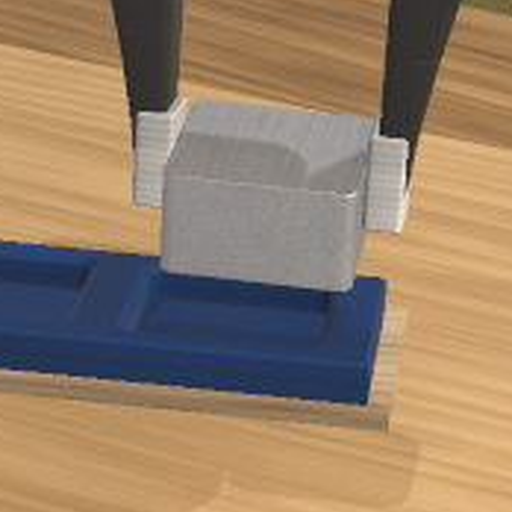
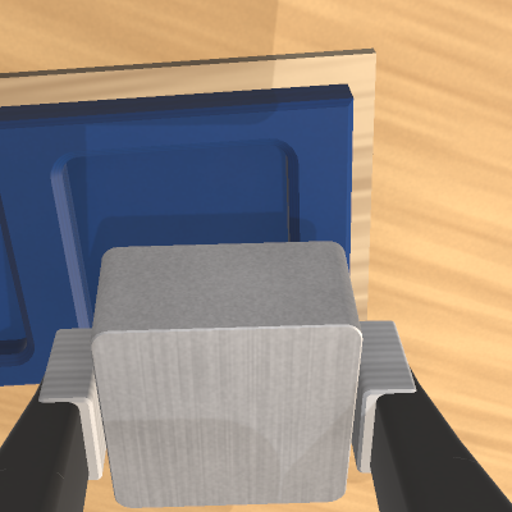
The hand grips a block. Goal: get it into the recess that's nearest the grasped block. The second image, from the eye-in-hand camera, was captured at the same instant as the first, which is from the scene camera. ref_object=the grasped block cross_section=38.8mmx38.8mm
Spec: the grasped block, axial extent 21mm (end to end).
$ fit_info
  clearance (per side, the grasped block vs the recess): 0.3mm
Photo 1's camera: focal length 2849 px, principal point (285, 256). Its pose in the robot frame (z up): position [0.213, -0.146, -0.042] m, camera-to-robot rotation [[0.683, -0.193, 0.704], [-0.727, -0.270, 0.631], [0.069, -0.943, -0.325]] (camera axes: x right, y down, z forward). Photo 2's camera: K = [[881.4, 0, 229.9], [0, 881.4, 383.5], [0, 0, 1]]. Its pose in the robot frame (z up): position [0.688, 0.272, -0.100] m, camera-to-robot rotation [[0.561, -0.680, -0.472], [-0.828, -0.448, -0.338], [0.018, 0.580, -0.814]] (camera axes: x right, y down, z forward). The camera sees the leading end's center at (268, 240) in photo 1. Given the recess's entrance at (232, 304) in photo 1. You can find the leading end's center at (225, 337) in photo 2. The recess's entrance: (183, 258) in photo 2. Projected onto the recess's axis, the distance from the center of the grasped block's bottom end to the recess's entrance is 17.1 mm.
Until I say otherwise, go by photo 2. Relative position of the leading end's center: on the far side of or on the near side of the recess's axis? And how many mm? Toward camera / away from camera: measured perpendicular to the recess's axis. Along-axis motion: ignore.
Far side, 6.3 mm

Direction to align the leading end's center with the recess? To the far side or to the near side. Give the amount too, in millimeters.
Near side, 6.3 mm
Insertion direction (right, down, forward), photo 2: [-0.02, -0.58, 0.81]
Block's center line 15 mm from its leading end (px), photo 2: (227, 397)

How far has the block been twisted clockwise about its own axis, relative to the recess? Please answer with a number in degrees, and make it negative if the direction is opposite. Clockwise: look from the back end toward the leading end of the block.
2

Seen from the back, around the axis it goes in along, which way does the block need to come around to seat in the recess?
Counterclockwise

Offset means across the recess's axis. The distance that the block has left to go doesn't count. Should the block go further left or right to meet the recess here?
left
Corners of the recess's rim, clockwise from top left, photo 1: (151, 264), (334, 282), (317, 346), (124, 327)
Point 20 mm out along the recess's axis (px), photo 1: (238, 213)
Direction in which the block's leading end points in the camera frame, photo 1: [-0.06, 0.89, 0.44]
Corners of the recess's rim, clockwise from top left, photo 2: (57, 162), (288, 147), (292, 341), (92, 354)
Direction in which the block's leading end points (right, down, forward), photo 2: [-0.03, -0.68, 0.73]
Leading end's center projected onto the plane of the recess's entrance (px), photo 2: (224, 289)

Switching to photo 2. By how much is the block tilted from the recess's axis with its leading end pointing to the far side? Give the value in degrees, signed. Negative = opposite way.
-7

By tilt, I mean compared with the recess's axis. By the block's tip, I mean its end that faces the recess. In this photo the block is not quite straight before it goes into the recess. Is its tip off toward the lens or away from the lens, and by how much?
Toward the lens, 7°
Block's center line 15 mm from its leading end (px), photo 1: (271, 174)
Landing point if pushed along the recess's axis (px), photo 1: (262, 319)

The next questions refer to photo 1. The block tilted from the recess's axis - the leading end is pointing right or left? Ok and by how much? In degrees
Right, 1°

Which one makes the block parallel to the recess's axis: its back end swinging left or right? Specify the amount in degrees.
Right, 1°
